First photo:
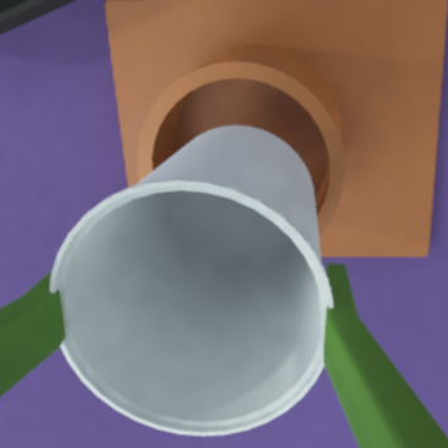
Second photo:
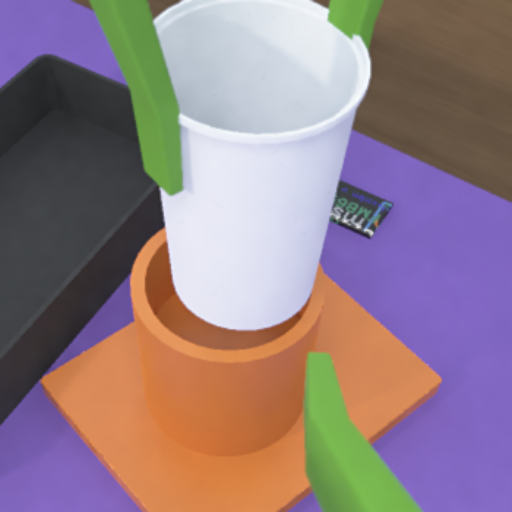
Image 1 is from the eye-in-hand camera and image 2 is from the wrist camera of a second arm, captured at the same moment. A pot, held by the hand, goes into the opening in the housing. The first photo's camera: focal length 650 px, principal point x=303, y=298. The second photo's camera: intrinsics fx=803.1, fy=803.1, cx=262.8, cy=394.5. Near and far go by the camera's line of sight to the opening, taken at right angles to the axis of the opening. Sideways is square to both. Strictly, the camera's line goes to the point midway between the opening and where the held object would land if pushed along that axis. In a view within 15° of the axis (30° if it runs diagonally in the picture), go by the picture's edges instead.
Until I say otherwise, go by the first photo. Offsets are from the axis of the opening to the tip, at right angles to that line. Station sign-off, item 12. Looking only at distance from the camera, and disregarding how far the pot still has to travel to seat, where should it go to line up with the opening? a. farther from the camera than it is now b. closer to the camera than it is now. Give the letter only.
b
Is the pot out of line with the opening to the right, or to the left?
right
